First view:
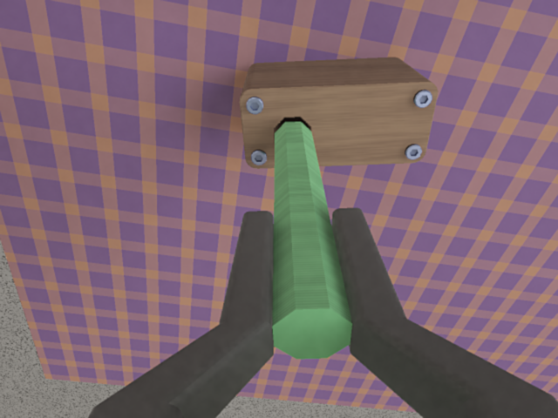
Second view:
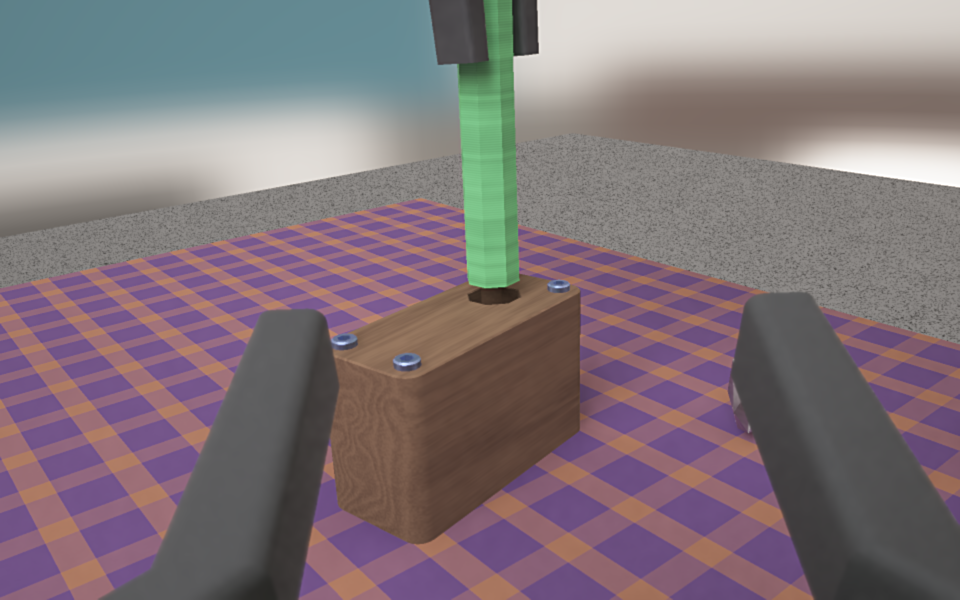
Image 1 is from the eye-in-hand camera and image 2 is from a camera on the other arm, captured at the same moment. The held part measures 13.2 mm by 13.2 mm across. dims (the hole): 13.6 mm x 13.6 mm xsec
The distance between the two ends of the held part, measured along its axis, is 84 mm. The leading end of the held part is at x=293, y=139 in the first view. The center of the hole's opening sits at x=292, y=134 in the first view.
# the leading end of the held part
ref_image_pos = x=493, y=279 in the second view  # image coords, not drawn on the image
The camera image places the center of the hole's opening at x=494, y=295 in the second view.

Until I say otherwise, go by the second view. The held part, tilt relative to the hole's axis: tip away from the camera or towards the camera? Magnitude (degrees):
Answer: 0 deg
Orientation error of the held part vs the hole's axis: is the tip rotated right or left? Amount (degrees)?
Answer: 0 deg
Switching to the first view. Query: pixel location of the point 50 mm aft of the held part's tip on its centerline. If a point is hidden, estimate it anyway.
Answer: x=300, y=218
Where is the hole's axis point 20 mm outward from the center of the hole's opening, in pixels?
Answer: x=294, y=158
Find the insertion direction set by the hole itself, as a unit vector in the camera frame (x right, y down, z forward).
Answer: [0.00, -0.55, 0.83]
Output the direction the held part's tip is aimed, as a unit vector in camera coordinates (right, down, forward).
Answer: [-0.01, -0.55, 0.83]
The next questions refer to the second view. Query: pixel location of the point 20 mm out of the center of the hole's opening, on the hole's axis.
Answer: x=491, y=223
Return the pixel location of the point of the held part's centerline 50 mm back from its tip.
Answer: x=485, y=86
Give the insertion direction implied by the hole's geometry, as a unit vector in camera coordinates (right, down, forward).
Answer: [0.04, 0.94, 0.35]
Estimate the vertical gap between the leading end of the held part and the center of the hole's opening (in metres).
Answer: 0.0046 m
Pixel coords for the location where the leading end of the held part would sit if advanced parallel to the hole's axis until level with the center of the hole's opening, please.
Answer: x=493, y=295
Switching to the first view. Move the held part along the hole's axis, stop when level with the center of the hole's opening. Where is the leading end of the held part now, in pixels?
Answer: x=292, y=134
